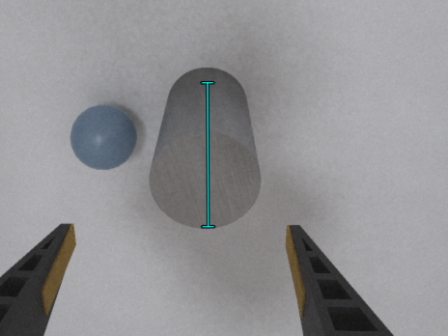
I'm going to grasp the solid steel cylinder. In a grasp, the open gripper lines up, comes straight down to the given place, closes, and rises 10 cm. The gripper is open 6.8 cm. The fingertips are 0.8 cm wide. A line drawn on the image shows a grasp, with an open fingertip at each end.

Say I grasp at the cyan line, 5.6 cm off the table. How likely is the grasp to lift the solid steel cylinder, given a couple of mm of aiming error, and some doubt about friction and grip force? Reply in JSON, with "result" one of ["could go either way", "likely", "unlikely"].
{"result": "likely"}
